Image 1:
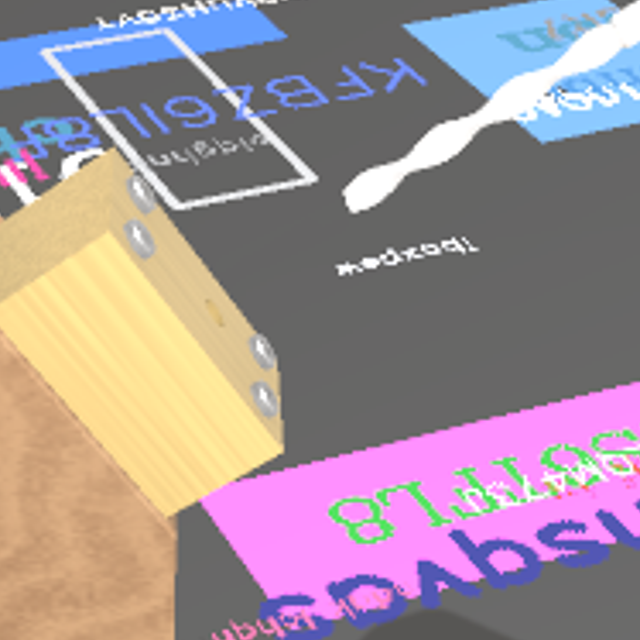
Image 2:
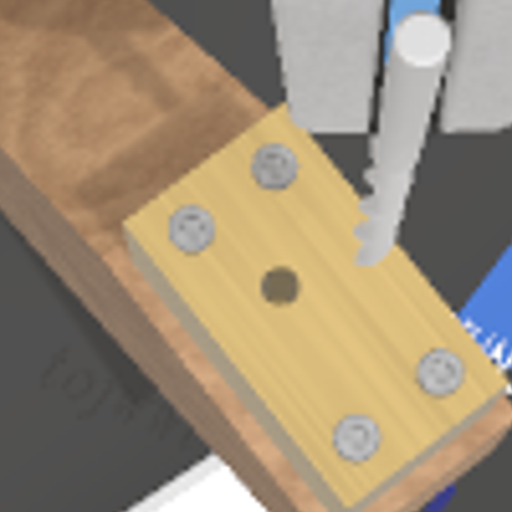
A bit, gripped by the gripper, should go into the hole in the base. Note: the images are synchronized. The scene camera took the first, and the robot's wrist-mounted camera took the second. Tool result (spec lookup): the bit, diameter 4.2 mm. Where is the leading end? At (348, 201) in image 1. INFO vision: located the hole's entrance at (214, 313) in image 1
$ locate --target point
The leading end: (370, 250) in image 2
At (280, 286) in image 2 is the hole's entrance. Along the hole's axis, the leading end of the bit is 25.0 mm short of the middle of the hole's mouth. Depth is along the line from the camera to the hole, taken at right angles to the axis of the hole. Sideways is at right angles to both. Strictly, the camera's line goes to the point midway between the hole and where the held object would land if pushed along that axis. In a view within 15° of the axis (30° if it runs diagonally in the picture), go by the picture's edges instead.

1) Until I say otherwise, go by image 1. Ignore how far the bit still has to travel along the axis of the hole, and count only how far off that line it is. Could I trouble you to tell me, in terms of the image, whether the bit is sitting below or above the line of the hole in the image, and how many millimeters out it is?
Above, 3.2 mm
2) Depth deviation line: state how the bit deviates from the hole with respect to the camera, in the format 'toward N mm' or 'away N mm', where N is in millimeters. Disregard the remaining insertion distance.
toward 8.2 mm
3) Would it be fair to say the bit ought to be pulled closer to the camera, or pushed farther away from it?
pushed
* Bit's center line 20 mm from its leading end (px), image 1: (487, 115)
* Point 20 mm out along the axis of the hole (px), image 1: (338, 237)
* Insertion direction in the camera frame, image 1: [-0.81, 0.41, 0.42]
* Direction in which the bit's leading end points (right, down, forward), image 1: [-0.81, 0.41, 0.42]
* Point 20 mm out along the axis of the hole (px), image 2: (283, 245)
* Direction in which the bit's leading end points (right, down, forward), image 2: [-0.03, 0.22, 0.97]
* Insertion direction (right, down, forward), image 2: [-0.03, 0.22, 0.97]
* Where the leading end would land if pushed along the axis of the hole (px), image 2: (357, 300)
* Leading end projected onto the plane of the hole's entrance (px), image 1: (188, 301)
